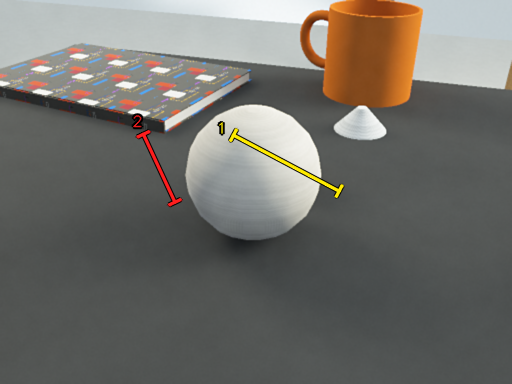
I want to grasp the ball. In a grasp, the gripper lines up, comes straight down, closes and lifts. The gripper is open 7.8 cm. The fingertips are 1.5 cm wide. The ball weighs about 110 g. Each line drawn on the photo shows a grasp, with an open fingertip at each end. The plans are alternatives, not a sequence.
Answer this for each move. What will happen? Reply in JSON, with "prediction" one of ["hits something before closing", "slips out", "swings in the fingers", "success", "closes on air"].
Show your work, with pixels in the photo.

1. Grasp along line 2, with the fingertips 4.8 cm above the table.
Open fingertips: [143, 134] and [174, 202]
Way in: clear.
Between the pads: nothing. They close 1.0 cm to the side of it.
Answer: {"prediction": "closes on air"}

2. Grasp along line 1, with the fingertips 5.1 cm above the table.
Open fingertips: [233, 135] and [339, 191]
Way in: a finger hits the ball at [228, 110].
Answer: {"prediction": "hits something before closing"}
